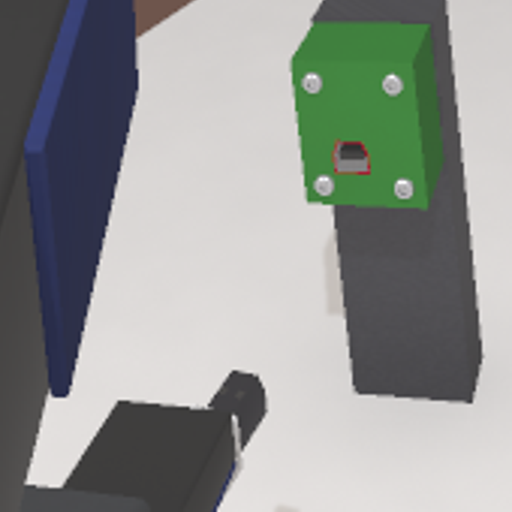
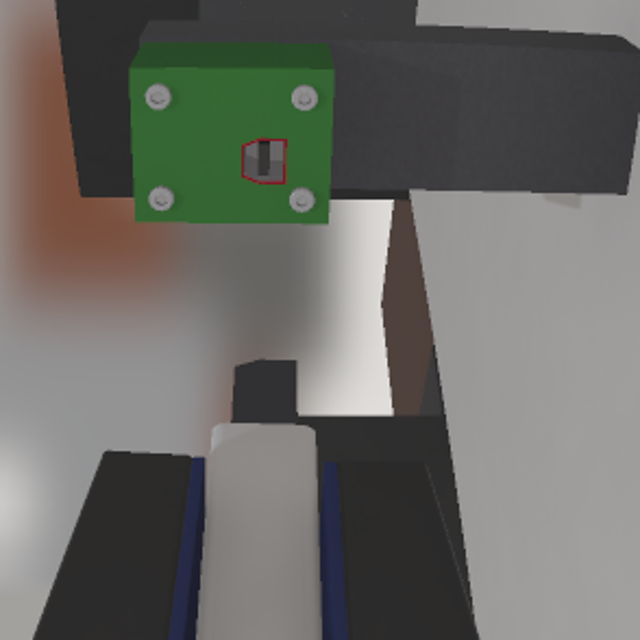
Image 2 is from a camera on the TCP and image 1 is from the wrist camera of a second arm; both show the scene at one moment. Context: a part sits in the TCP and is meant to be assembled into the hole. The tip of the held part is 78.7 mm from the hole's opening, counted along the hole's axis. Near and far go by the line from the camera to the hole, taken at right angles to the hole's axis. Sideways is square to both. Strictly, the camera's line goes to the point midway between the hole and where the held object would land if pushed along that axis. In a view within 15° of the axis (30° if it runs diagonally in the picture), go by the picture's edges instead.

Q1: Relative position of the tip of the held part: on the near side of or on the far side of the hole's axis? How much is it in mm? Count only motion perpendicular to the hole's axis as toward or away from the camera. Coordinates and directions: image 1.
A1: 0.3 mm to the far side

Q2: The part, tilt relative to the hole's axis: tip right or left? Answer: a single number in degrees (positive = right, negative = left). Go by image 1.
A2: 8

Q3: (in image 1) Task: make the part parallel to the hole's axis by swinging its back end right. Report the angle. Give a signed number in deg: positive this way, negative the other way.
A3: 8

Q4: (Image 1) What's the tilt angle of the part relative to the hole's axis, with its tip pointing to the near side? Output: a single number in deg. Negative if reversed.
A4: 3

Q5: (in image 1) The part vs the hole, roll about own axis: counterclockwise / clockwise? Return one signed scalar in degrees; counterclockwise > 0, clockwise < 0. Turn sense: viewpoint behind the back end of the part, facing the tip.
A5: -1
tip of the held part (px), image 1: (247, 389)
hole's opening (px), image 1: (350, 157)
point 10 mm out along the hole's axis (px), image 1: (340, 180)
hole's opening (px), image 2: (263, 161)
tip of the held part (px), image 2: (264, 383)
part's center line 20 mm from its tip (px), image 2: (261, 509)
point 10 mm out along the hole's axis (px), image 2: (263, 180)
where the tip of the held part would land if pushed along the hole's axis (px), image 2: (267, 158)
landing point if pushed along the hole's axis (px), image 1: (353, 159)

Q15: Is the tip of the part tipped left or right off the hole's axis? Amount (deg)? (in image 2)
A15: 1° right
